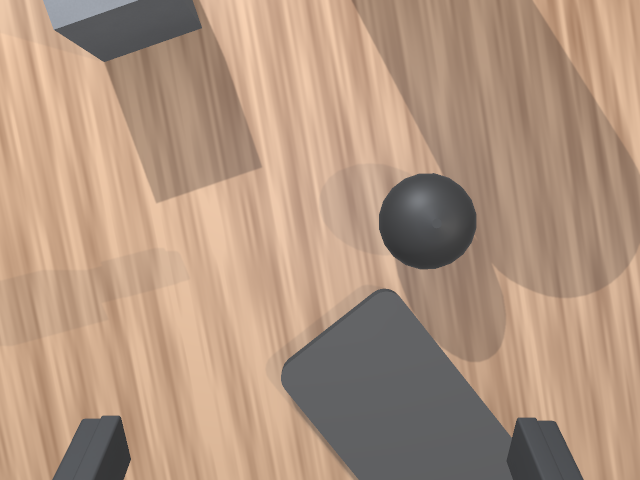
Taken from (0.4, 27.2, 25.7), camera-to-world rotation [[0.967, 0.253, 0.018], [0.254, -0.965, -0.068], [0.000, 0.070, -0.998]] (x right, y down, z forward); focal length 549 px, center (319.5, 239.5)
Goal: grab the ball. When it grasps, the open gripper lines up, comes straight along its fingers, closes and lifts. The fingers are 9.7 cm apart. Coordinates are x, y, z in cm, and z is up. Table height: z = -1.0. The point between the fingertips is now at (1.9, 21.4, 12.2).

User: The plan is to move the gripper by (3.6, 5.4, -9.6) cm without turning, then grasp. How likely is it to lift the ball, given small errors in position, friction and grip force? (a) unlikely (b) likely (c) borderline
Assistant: a
